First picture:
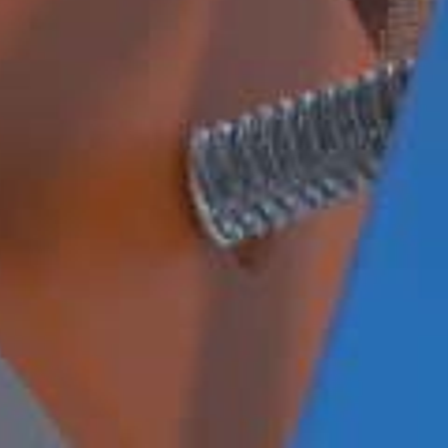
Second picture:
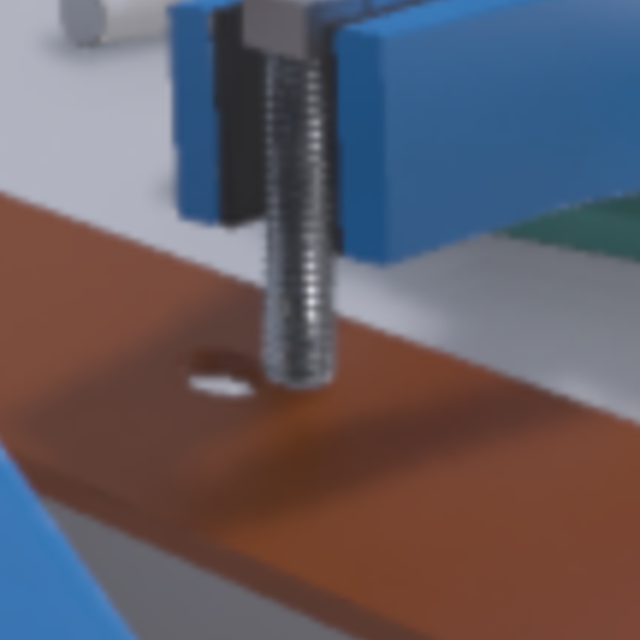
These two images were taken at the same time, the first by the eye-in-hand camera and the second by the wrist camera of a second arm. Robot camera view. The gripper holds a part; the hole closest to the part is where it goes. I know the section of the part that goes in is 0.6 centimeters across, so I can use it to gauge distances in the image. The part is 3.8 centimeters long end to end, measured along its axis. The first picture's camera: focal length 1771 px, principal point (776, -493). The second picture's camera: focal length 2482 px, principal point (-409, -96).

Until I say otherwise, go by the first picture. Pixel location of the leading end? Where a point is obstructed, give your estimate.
(206, 189)
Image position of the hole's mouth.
(245, 194)
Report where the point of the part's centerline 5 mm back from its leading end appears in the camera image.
(304, 154)
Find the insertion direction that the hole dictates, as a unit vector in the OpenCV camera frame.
[-0.97, 0.26, 0.00]
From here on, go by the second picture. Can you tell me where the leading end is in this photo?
(299, 371)
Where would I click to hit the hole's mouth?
(222, 370)
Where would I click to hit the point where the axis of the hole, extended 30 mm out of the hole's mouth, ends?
(253, 43)
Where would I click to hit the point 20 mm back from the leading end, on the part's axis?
(301, 164)
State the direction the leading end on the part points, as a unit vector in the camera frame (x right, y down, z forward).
[0.09, 0.92, 0.37]
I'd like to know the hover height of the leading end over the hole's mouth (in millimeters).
1
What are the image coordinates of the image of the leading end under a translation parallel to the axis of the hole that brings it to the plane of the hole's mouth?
(298, 376)
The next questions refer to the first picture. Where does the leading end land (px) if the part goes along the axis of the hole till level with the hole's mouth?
(196, 192)
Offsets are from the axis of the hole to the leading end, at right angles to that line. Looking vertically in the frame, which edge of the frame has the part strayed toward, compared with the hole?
The top edge
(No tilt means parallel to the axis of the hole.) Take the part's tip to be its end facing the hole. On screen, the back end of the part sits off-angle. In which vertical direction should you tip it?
Down
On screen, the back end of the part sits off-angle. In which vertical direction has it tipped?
Up
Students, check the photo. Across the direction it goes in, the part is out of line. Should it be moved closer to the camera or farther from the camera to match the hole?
Farther
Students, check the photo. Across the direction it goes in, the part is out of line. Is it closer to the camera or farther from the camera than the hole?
Closer
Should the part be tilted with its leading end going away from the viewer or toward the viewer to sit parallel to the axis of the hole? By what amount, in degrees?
6° away
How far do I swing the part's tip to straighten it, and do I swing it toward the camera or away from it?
6°, away from the camera
